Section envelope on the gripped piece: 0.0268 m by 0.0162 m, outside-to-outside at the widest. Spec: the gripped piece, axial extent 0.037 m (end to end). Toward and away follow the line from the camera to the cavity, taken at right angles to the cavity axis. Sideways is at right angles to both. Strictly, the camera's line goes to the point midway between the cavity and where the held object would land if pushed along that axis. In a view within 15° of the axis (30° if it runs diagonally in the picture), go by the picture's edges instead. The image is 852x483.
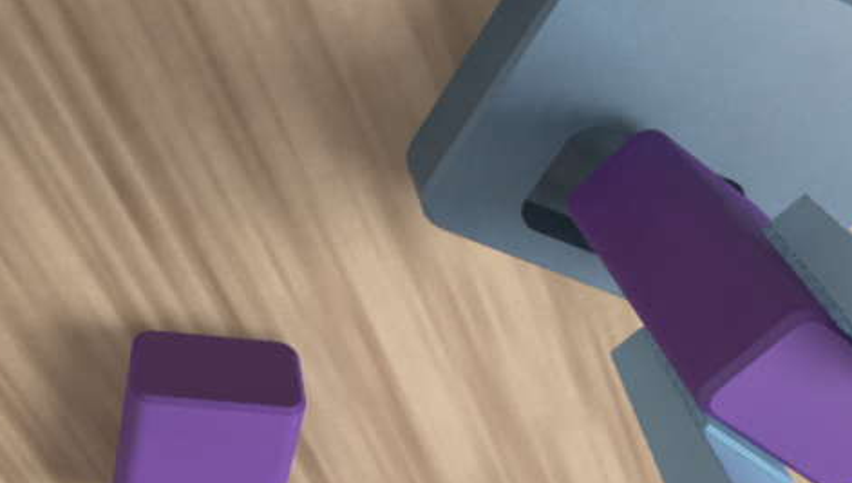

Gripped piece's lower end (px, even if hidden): (663, 208)
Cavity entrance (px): (633, 206)
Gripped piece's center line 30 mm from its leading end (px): (787, 362)
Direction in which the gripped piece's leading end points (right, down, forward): [-0.09, -0.47, 0.88]
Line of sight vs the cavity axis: 41°
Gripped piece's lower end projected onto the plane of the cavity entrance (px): (656, 198)

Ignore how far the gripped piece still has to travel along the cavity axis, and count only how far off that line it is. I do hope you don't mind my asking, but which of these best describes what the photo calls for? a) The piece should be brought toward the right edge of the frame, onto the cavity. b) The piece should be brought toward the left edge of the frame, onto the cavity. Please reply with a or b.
b

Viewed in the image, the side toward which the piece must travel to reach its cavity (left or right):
Left

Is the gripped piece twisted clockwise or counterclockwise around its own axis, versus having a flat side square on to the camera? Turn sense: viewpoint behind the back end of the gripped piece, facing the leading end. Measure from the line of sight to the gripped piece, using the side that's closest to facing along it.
Counterclockwise

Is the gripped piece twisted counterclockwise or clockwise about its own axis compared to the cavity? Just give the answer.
Clockwise

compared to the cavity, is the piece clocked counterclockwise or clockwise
clockwise

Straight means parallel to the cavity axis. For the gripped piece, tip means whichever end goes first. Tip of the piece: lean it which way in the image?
Right

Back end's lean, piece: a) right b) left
a

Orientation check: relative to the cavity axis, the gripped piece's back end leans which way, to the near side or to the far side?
Far side

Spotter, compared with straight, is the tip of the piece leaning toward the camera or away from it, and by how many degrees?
Toward the camera, 3°
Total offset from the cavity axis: 3.2 mm
